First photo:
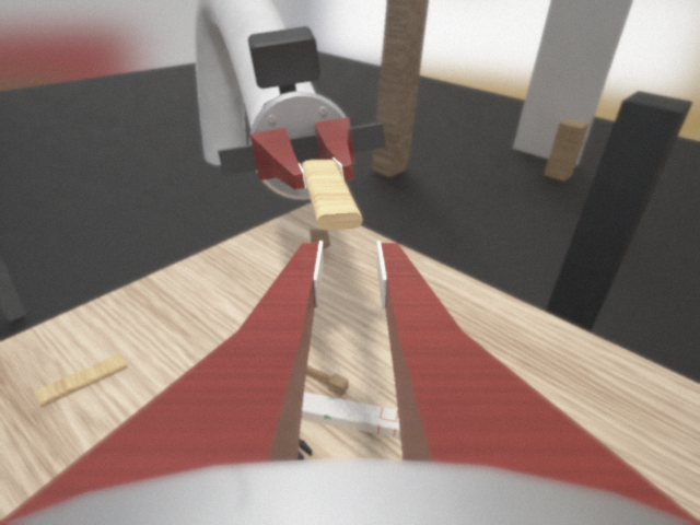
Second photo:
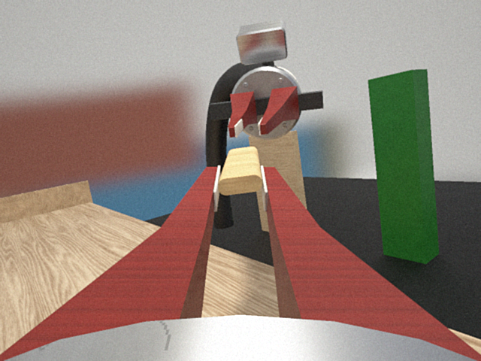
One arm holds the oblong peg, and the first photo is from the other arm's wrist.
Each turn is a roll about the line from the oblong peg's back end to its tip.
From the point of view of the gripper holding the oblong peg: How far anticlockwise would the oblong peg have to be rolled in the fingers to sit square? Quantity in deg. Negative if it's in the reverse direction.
-8.1
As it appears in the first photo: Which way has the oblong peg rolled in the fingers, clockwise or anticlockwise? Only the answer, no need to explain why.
Clockwise
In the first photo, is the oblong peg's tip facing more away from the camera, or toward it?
Toward
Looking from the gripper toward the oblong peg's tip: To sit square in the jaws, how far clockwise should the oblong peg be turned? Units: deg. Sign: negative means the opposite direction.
8.1
